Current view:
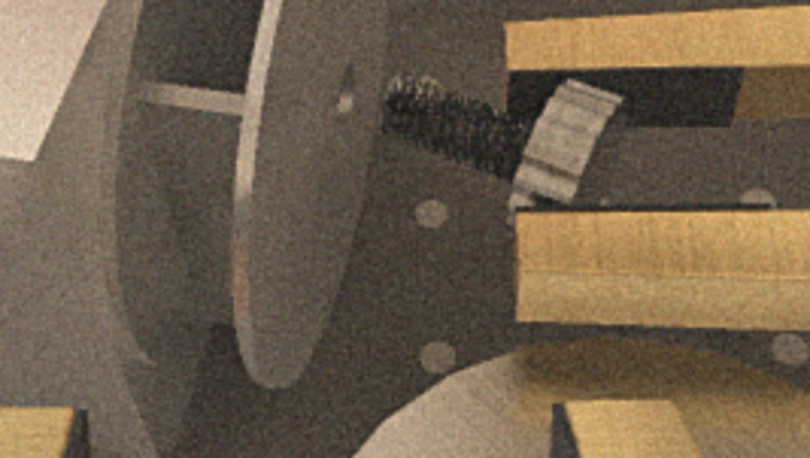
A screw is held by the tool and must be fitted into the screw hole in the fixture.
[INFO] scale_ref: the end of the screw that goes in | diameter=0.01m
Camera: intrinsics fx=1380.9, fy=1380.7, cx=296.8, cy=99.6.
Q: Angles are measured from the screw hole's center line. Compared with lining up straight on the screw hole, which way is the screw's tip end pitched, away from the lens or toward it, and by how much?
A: Away from the lens, 10°

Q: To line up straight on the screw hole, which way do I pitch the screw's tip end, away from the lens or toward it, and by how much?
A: Toward the lens, 10°

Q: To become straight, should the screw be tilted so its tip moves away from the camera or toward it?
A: It should be tilted so its tip moves toward the camera.

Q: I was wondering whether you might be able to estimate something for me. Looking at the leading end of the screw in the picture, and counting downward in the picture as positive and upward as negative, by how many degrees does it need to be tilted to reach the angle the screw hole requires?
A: +12°

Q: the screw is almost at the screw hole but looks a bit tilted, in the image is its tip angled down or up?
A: its tip is angled up.
